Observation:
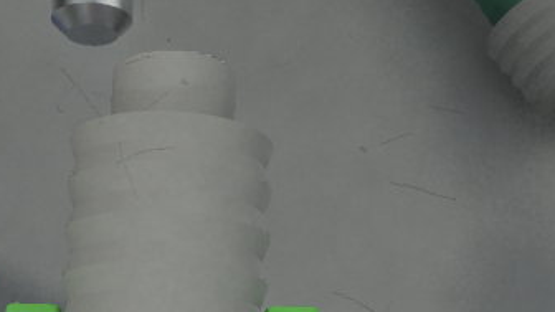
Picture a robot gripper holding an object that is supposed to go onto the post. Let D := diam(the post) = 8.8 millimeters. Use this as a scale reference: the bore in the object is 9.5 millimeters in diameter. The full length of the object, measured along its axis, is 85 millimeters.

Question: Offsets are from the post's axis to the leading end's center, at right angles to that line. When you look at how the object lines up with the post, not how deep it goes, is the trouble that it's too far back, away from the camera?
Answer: Yes
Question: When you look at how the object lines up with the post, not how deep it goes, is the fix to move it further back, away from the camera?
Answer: No
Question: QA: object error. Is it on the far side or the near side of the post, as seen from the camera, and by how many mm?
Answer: Far side, 3.9 mm
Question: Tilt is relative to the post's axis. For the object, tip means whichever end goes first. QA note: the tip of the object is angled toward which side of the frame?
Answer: Right
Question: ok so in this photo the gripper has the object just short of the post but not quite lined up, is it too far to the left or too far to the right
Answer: too far to the right
